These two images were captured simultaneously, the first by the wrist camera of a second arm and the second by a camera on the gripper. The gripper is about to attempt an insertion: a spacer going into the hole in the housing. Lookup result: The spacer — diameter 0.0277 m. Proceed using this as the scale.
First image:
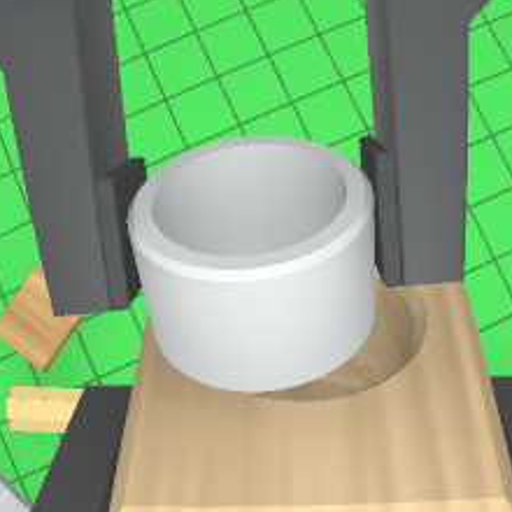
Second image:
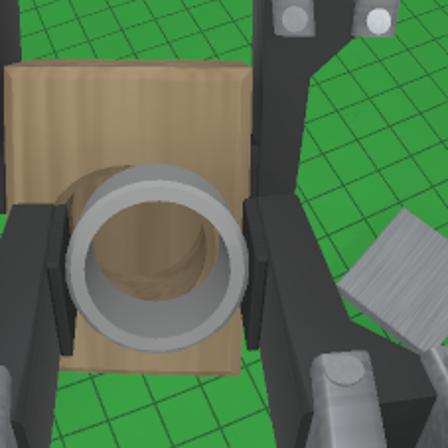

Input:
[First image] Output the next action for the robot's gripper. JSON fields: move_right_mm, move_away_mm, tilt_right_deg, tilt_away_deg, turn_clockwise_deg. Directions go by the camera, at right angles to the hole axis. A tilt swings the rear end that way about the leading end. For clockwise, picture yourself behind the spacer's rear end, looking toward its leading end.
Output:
{"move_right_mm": 5.3, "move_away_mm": 2.6, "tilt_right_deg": 3, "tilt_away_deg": 3, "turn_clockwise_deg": 0}
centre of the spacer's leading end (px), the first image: (263, 308)
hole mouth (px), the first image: (305, 313)
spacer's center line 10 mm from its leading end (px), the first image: (255, 244)
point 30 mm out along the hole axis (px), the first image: (300, 100)
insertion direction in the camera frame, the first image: [0.01, 0.79, 0.61]
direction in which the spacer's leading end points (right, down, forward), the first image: [0.06, 0.76, 0.64]
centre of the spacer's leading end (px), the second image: (156, 242)
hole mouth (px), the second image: (127, 250)
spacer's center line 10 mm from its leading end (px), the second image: (157, 258)
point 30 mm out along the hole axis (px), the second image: (110, 318)
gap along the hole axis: 3.3 mm
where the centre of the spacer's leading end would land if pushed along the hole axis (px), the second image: (157, 236)
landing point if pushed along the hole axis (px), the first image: (265, 329)
